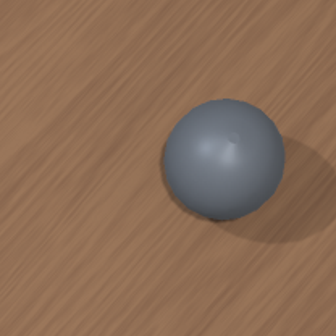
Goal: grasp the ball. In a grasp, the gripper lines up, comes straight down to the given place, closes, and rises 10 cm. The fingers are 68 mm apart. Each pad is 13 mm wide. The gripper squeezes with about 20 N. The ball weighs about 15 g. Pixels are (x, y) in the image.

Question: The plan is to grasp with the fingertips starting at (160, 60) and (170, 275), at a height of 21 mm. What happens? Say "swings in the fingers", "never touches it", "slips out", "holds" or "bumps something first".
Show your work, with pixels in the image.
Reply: Way in: clear.
The fingers overlap it by 11 mm from their tips.
They meet a corner or a slope.
That's too steep for friction to hold.
Answer: slips out
